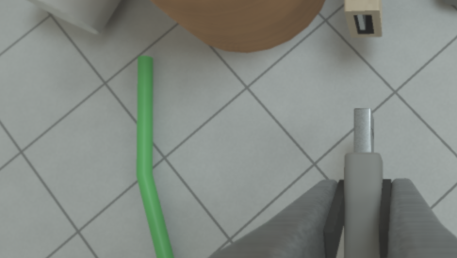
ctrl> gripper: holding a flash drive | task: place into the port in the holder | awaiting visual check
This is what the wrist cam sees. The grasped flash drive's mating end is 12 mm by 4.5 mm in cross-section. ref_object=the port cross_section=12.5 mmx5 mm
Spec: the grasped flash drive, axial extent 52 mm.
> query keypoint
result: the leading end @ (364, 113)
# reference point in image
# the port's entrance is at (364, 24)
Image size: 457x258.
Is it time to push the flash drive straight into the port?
Yes. It's lined up and straight, so push it straight in.

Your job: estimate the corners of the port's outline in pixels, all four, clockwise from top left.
(353, 14), (371, 14), (374, 33), (357, 34)

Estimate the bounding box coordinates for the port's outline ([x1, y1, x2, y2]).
[353, 14, 374, 34]

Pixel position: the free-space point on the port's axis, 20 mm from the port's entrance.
(364, 92)

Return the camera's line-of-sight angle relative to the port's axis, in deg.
64

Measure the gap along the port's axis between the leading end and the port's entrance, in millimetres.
26.0

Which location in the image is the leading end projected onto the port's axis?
(364, 113)

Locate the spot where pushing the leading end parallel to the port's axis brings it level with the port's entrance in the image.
(364, 24)
